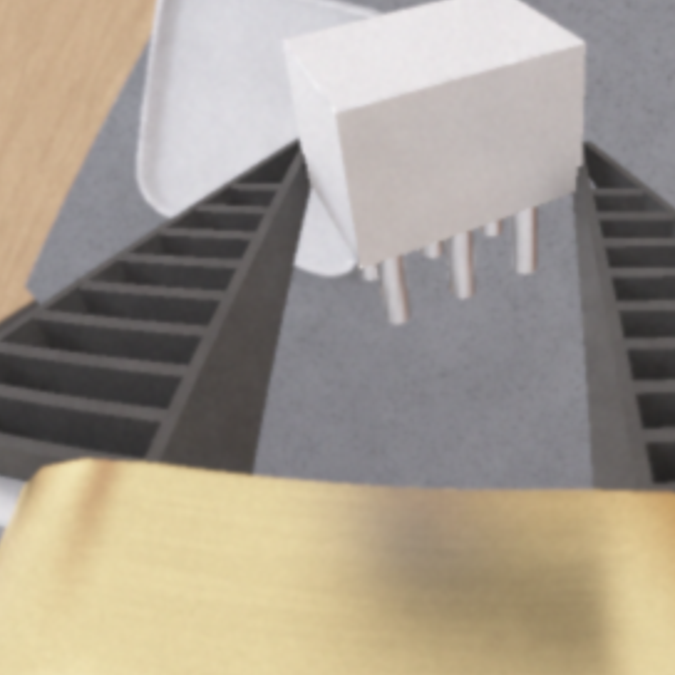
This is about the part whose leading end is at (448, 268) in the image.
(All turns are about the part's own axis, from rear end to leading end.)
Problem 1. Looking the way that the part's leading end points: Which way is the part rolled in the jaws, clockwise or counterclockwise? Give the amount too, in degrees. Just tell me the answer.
29 degrees counterclockwise
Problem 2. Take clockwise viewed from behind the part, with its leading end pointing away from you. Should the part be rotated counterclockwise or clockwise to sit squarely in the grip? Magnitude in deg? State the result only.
29 degrees clockwise
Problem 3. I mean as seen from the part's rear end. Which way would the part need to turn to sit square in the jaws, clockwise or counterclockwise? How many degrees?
29 degrees clockwise
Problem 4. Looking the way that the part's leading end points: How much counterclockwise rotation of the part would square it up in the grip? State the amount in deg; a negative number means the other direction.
-29
